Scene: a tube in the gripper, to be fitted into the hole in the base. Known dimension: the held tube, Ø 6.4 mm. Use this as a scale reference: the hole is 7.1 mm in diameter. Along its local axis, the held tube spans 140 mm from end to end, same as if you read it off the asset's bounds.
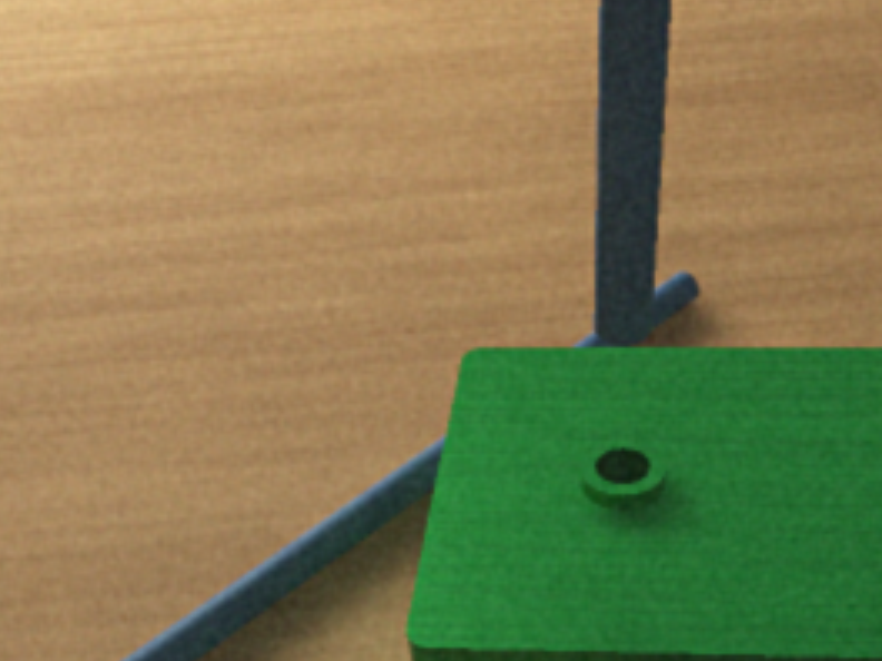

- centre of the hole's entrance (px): (622, 466)
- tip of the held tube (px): (622, 327)
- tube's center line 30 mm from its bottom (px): (632, 63)
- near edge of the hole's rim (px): (623, 484)
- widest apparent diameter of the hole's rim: 56 px
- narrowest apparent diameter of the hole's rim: 36 px
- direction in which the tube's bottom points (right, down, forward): [0.02, 0.68, 0.73]
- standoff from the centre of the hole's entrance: 24.7 mm
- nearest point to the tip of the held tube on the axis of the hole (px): (621, 300)
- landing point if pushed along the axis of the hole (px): (623, 494)
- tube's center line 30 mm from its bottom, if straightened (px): (620, 55)
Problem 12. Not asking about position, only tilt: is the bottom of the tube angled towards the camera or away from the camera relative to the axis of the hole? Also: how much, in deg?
away, 3 degrees
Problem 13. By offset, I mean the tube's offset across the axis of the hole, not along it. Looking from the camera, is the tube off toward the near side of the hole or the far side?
Near side
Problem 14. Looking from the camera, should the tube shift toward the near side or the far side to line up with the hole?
Far side
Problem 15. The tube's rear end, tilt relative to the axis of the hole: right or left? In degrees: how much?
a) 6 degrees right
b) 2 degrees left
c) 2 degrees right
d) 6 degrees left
c
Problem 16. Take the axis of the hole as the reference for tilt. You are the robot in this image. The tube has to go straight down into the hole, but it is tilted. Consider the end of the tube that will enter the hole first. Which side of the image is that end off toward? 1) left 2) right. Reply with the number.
1
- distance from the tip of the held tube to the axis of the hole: 5.4 mm
